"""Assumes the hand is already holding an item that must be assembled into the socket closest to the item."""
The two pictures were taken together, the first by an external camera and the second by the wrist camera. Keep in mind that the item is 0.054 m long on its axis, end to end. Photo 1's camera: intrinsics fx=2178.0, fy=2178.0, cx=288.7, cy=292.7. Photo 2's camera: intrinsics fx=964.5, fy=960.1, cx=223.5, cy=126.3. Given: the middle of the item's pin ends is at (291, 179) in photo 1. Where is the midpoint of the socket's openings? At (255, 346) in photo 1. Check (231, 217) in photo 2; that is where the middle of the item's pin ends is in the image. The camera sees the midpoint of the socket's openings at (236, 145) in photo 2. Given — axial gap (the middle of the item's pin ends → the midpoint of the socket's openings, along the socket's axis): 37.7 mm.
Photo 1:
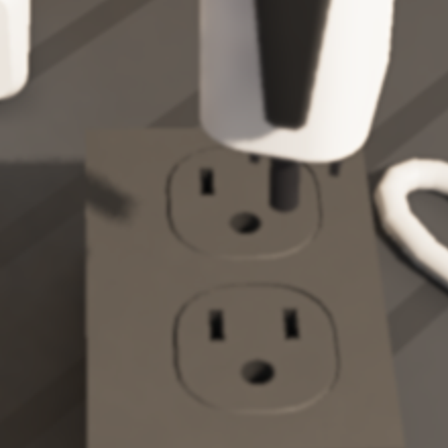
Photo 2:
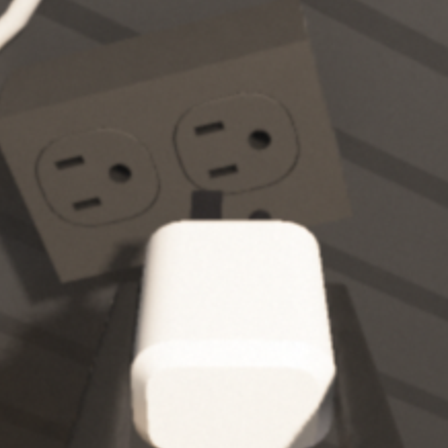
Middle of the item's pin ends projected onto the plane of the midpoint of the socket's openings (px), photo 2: (231, 131)
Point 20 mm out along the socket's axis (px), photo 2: (237, 188)
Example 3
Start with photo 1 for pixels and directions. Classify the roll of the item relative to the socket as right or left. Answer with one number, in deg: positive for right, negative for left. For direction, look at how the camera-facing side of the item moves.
-16
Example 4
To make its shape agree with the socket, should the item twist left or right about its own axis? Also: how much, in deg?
16° right
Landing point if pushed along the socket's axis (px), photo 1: (280, 345)
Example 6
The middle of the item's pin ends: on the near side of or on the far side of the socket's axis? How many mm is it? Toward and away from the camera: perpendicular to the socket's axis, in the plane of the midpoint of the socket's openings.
0.6 mm to the far side
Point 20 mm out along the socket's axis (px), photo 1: (260, 261)
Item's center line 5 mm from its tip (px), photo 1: (292, 155)
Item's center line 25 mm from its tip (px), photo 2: (232, 293)
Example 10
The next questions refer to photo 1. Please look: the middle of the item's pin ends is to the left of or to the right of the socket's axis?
Right
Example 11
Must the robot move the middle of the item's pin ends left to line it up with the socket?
Yes
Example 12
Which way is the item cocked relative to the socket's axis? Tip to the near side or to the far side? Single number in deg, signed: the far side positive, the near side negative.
0
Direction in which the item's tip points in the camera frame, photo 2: [0.00, -0.49, 0.87]
